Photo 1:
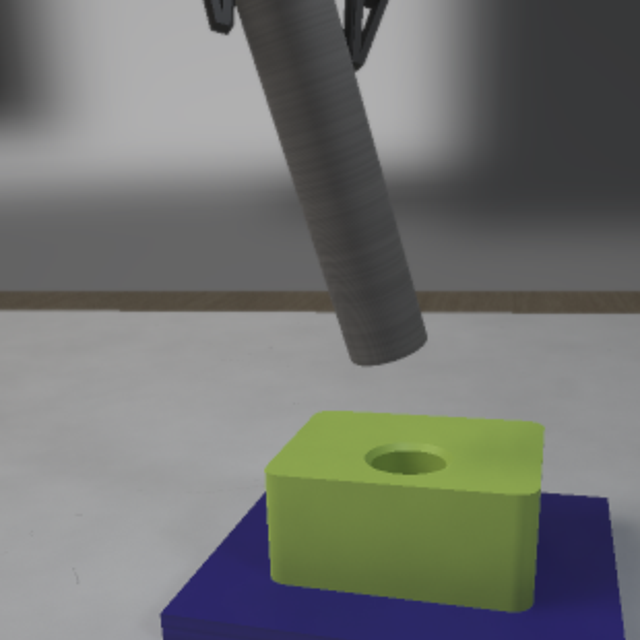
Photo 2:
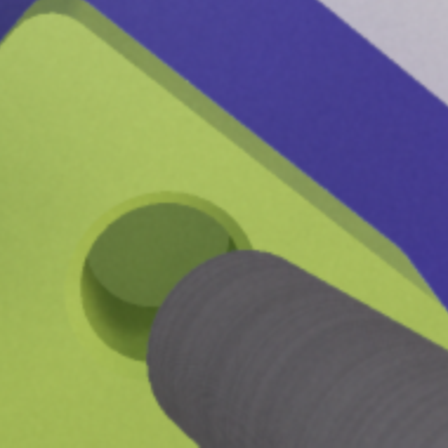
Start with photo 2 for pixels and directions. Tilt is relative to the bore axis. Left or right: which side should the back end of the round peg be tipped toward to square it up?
Left
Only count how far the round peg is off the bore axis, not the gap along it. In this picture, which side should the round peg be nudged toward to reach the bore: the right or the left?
It should be nudged toward the left.
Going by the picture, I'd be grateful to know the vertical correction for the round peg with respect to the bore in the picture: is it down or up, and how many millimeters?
Down, 2 mm
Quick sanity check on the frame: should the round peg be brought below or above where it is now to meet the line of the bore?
Below
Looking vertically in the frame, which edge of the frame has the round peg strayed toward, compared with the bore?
The top edge
